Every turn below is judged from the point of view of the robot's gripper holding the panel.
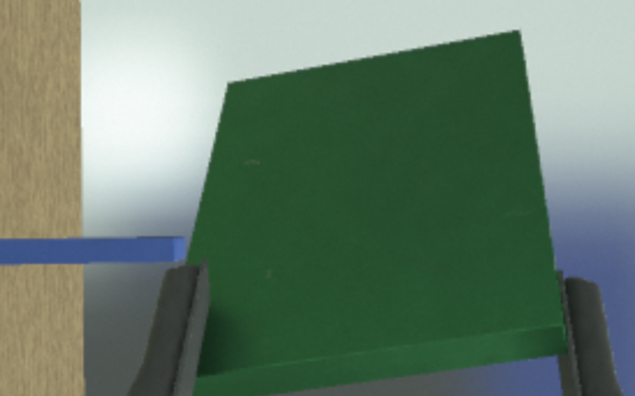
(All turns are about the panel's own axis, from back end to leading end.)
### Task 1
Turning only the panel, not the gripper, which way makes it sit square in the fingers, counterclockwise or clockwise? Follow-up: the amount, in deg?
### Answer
clockwise, 13.7 degrees
